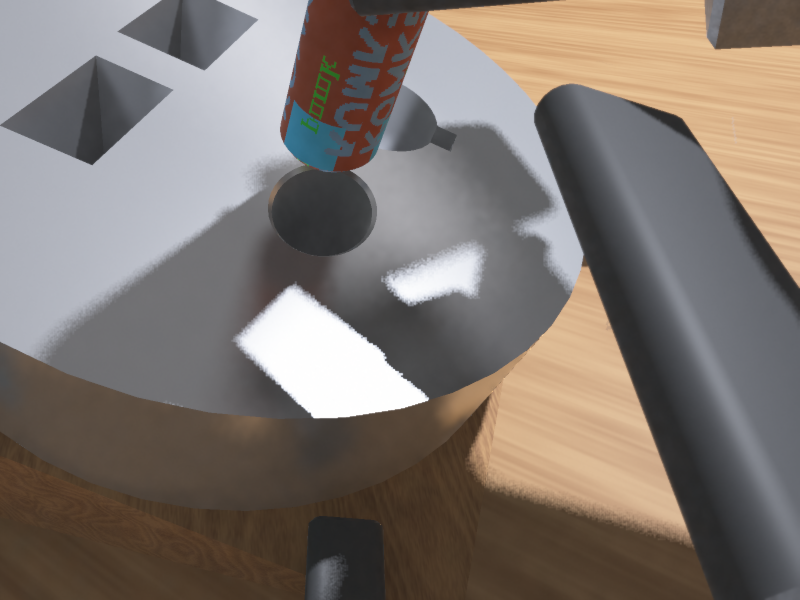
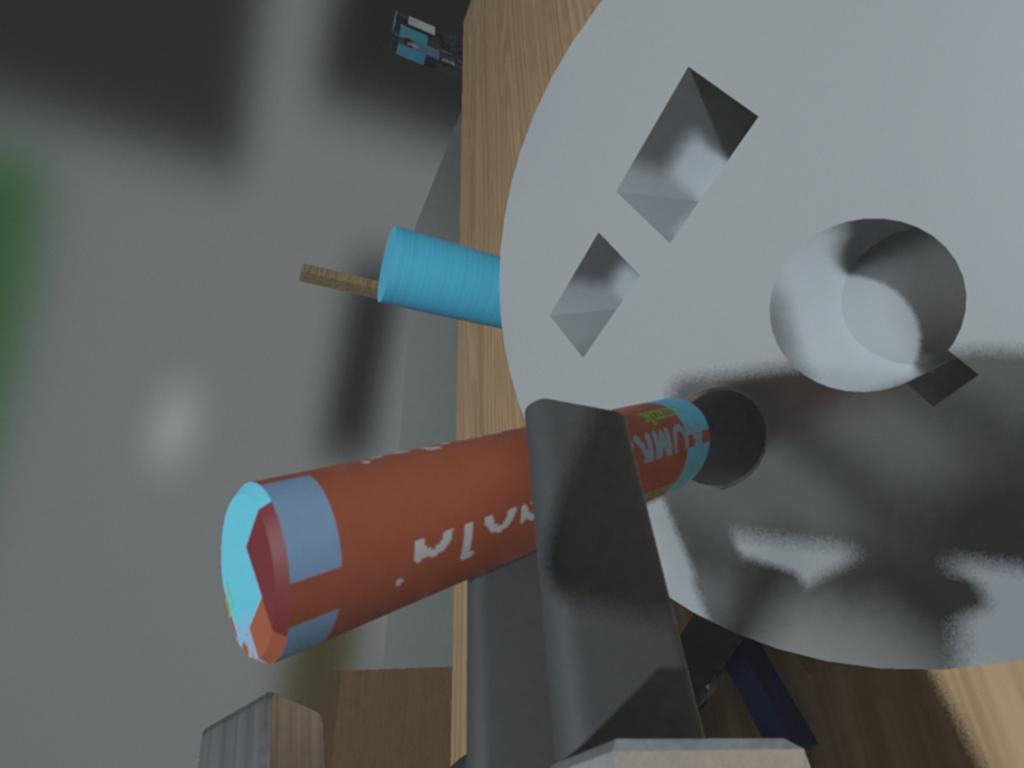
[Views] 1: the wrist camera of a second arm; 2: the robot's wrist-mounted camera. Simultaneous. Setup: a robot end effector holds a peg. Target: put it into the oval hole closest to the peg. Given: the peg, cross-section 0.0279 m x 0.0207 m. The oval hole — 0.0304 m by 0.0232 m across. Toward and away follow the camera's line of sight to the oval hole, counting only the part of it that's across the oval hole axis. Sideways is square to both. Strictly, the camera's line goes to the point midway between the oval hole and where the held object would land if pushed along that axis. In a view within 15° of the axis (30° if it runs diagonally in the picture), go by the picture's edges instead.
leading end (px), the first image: (330, 138)
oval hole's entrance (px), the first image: (324, 206)
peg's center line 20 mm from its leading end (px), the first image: (356, 49)
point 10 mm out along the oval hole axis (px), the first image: (334, 175)
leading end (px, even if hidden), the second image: (664, 445)
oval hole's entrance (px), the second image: (713, 439)
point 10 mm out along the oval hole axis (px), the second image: (692, 448)
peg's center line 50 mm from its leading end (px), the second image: (518, 491)
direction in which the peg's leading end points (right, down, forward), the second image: [0.73, -0.09, 0.68]
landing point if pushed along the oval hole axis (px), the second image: (705, 430)
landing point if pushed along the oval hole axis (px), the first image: (312, 201)

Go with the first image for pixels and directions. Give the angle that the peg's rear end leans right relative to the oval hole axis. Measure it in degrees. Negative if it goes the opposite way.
+1

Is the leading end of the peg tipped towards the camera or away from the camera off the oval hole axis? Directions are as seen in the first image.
towards

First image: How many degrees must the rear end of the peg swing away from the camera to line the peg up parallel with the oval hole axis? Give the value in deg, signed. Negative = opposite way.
-5

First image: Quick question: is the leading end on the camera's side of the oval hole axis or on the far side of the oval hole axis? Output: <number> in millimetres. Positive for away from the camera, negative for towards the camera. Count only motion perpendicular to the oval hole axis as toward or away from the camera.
+1

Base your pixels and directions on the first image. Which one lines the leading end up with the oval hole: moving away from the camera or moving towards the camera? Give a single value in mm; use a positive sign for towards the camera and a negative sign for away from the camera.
+1

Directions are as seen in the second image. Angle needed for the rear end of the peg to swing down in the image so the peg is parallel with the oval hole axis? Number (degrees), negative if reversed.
+2

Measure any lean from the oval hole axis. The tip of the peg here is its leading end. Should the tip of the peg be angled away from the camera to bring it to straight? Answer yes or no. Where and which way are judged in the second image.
no

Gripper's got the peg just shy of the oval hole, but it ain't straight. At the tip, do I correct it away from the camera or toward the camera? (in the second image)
Toward
